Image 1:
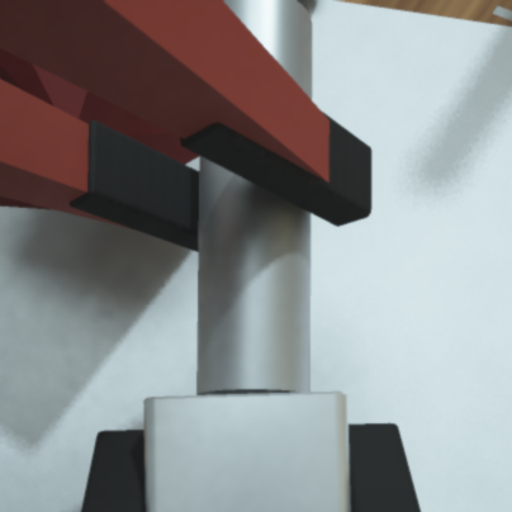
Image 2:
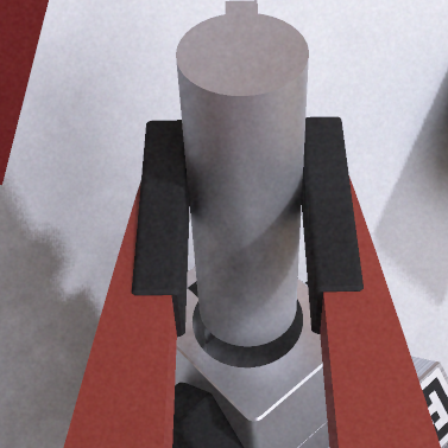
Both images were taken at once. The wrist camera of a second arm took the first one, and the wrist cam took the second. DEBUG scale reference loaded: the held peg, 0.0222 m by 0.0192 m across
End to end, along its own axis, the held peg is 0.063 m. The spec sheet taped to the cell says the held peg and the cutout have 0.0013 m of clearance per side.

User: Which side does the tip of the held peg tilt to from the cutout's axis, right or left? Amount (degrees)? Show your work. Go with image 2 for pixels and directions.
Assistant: Tip at (247, 305)
50 mm back along its center line: (243, 117)
If it were straight, that would be at (235, 122)
The difference has a component of 8.9 px right
At about 6.49 px/mm, that's 8.9 / 6.49 = 1.4 mm
Its tail end leans asin(1.4 / 50) = 2° that way, so its tip points left
Answer: left, 2°

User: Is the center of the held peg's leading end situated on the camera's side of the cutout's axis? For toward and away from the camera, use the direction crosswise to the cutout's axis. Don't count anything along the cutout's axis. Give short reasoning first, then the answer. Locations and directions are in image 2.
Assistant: Image 2: tip at (247, 305), cutout at (247, 318)
Image 1: tip at (252, 395), cutout at (244, 405)
Let g be the gap along the axis, d the offset away from image 2's camera, and s the offset to the right in image 2
s ≈ 0.2 mm
In image 2 it looks 2.7 mm out along the axis: 0.55 g + 0.84 d = 2.7
In image 1 it looks 1.6 mm out along the axis: 1.0 g - 0.07 d + 0.06 s = 1.6
Solving: g = 1.7 mm, d = 2.1 mm
Answer: no

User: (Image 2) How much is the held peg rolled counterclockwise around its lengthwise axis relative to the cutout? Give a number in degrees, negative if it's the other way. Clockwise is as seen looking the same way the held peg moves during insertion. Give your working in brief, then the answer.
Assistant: Across its tip, its midline runs from (199, 306) to (296, 304)
Matched to the cutout, that would run from (211, 332) to (282, 278)
So it's rolled about 41° clockwise
Answer: -41

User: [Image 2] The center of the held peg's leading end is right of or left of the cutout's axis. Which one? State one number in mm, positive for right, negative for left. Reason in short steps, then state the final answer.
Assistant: Tip at (247, 305), cutout at (247, 318)
Gap along the axis ≈ 1.7 mm
Pushed straight in, it lands at (248, 310)
Its miss has a component of 1.1 px right
Scale that way ≈ 5.07 px/mm
Offset = 1.1 / 5.07 = 0.2 mm
Answer: 0.2

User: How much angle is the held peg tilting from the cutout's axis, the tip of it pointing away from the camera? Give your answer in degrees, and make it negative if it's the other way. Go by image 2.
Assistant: -1

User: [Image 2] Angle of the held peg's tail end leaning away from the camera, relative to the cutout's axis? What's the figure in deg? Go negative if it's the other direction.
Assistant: 1
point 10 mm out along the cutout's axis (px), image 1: (242, 346)
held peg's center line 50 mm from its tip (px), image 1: (255, 106)
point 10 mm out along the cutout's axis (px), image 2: (245, 289)
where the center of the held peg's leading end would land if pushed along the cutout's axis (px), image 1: (253, 406)

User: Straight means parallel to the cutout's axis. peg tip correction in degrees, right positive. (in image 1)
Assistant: 2

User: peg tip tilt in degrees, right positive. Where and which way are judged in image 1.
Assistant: -2
